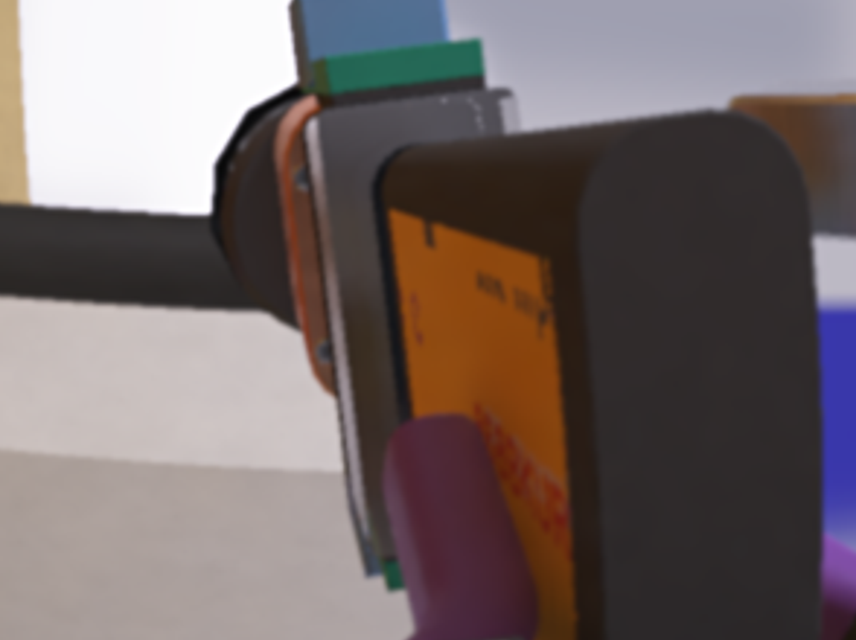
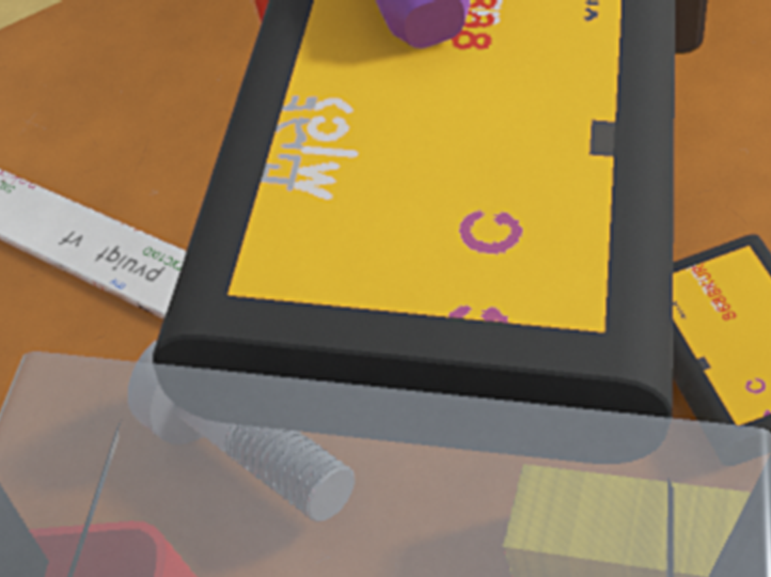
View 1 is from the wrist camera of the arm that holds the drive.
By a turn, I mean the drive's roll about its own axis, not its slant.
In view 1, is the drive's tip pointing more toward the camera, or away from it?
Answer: away

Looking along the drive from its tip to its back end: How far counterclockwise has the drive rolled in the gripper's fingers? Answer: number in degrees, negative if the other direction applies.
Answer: -7
